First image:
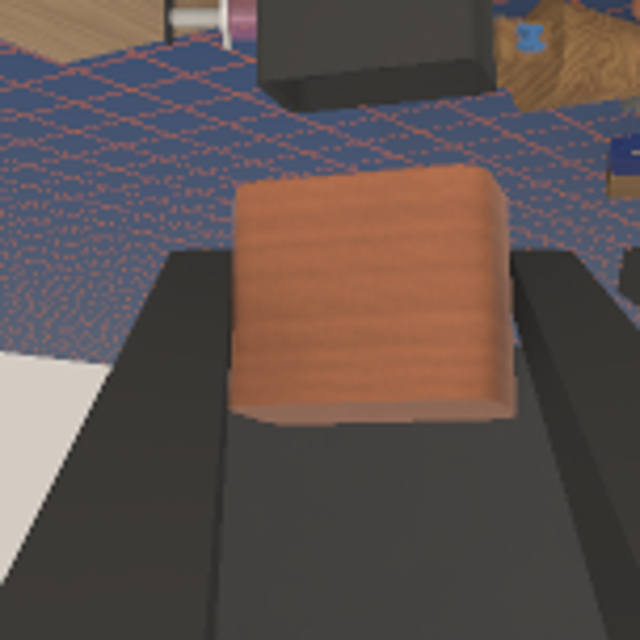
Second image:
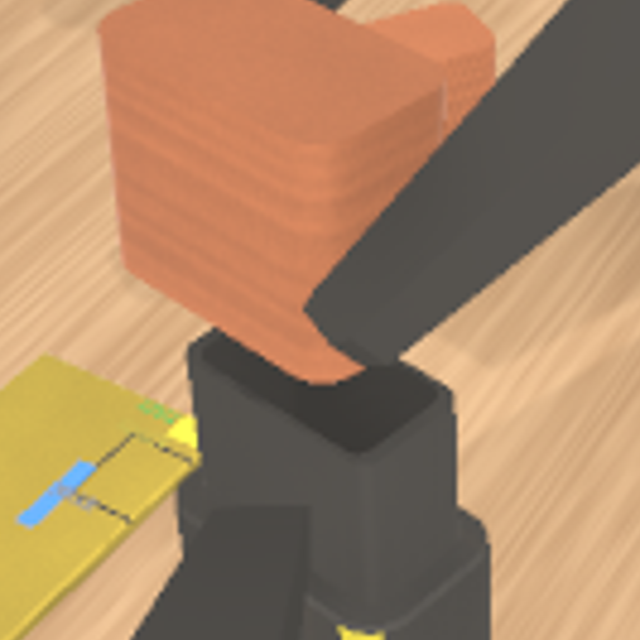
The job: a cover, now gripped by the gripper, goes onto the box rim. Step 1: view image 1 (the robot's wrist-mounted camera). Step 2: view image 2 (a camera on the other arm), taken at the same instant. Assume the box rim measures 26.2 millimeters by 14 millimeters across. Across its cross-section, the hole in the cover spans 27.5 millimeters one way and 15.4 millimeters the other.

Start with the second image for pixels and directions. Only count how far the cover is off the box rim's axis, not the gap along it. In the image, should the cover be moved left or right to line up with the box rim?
Right

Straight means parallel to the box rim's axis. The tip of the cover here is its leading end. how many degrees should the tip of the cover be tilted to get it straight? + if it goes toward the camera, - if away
-2°

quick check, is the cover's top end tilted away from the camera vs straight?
yes

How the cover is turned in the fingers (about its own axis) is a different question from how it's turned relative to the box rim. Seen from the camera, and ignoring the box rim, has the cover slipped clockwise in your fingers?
No

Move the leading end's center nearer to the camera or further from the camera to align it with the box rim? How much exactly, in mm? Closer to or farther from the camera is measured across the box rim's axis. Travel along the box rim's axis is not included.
0.4 mm further
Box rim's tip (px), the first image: (377, 87)
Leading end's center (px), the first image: (371, 193)
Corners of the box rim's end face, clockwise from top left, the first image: (252, 82), (476, 57), (500, 93), (291, 114)
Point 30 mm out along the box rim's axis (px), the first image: (383, 343)
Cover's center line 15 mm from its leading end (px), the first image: (372, 319)
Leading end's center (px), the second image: (278, 284)
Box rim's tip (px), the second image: (318, 373)
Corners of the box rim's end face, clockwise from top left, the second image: (176, 352), (277, 285), (464, 396), (364, 471)
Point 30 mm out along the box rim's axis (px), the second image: (298, 122)
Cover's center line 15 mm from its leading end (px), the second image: (272, 150)
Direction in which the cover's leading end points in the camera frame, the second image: [-0.03, 0.79, 0.61]
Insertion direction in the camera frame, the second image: [0.01, 0.77, 0.64]
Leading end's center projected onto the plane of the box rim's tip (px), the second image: (287, 379)
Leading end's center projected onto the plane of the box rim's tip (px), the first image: (369, 95)
